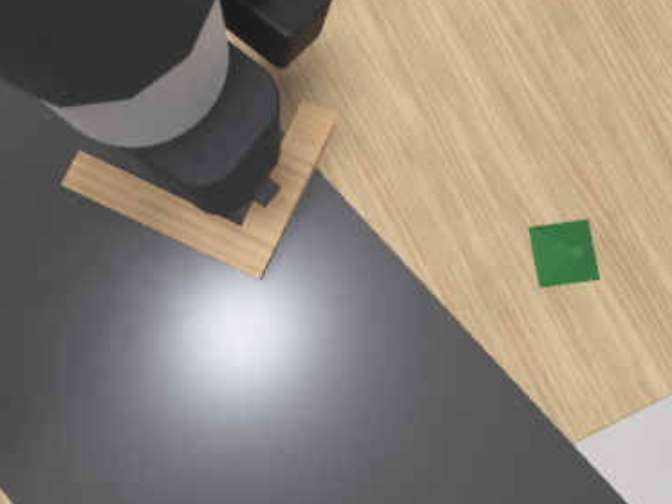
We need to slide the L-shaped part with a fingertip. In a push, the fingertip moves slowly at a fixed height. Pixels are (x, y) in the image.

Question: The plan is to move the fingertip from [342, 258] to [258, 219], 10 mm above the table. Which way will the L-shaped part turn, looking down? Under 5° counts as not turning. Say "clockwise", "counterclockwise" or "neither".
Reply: neither
